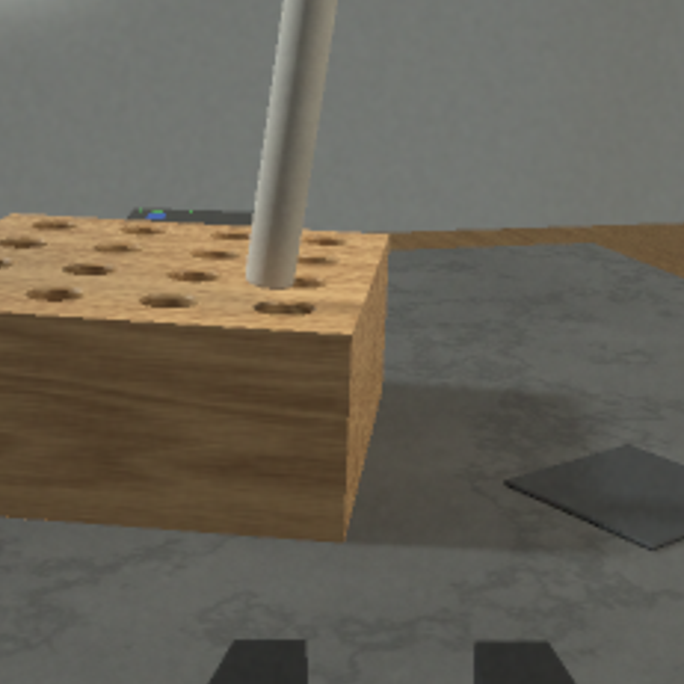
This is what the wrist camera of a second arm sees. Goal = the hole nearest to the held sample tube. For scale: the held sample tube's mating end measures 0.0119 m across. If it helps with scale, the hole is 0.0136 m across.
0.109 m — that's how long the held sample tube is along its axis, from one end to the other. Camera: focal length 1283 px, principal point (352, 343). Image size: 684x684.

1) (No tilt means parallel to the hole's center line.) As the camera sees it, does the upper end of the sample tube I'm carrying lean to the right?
Yes
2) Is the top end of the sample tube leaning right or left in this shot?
Right.
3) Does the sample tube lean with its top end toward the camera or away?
toward
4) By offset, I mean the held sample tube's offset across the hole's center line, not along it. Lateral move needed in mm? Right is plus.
3.9 mm
